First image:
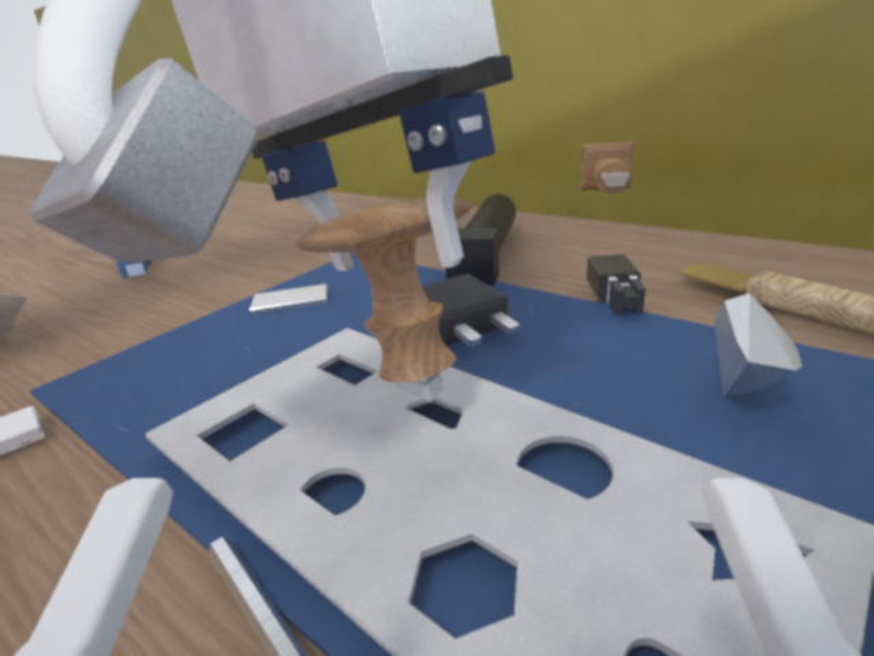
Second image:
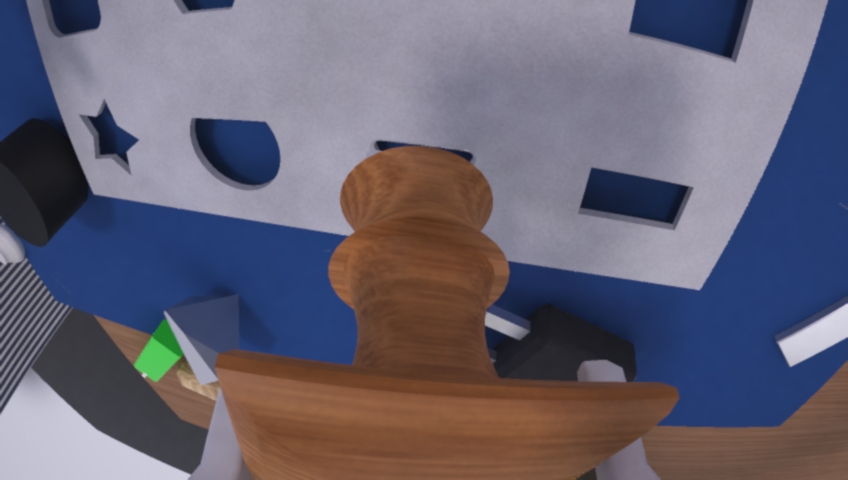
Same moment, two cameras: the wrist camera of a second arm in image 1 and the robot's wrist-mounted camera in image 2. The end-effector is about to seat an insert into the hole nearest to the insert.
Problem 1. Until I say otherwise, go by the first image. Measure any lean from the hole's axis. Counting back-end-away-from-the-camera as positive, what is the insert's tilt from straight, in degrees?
11 degrees
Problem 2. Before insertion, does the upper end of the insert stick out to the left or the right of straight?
left
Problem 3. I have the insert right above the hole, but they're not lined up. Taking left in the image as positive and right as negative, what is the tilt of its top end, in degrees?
8°
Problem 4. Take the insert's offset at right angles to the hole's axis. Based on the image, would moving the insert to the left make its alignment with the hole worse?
Yes
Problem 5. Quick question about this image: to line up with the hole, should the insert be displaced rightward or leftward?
It should be displaced rightward.
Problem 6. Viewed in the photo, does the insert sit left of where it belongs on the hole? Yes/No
Yes
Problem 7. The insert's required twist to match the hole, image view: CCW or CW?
CCW
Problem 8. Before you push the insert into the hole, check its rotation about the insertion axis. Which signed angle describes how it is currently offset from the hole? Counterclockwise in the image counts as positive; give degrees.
-13°
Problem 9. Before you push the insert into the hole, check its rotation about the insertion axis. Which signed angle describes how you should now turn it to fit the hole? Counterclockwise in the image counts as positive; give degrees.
+13°
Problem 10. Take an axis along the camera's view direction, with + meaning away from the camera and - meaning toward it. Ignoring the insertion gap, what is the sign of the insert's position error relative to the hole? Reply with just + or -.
-
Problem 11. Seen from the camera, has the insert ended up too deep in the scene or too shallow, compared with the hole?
Too shallow
